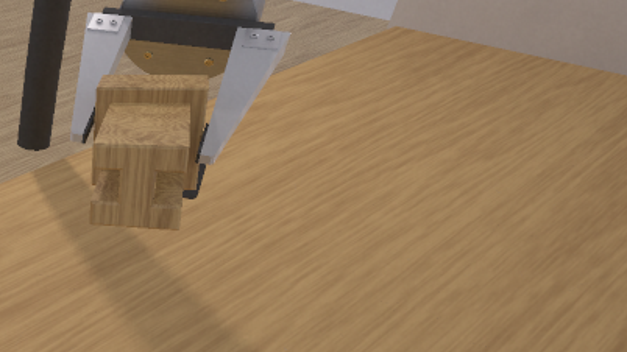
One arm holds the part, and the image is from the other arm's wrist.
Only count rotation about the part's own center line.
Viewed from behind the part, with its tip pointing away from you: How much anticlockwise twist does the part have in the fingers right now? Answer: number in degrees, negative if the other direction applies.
-7
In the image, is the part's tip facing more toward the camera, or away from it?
Toward
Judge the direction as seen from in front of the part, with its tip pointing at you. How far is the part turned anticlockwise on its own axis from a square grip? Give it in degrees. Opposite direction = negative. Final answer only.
7
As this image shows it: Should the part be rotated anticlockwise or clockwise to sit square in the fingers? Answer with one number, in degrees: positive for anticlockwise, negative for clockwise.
-7
